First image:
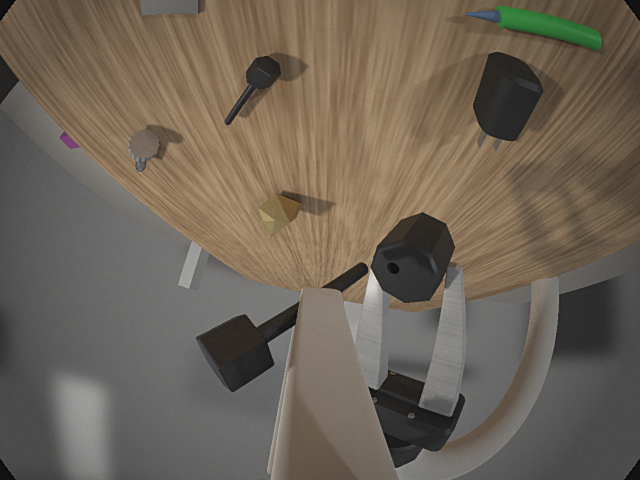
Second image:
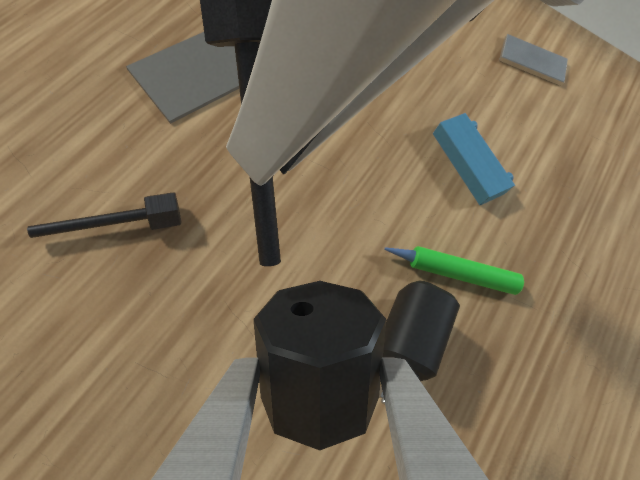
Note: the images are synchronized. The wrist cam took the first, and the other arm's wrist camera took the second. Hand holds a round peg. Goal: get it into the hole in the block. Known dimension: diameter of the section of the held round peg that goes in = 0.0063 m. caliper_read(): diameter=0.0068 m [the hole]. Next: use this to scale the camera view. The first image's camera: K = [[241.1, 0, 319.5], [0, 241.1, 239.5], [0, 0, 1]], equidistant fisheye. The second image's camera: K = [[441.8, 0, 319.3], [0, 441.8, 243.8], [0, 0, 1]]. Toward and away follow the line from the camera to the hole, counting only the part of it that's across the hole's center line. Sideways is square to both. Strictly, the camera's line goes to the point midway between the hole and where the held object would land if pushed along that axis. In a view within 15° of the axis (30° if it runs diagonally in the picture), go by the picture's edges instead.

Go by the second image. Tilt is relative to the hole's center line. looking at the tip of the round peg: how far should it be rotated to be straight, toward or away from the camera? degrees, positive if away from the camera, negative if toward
+9.0°
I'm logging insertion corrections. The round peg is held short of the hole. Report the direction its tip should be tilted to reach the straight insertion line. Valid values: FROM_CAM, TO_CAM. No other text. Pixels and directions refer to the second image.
FROM_CAM
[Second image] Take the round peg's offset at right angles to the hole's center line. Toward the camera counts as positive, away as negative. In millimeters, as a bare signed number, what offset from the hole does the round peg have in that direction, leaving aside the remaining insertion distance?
-6.9
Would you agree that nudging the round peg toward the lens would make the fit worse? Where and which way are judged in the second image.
No
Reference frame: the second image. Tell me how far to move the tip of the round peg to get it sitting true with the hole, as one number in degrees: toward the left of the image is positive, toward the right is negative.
2.5°
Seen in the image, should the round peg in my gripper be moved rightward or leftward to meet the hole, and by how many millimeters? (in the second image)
Rightward, 8.7 mm
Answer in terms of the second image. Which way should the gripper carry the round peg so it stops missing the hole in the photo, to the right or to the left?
It should carry it to the right.
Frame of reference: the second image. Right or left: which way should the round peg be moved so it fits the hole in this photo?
right
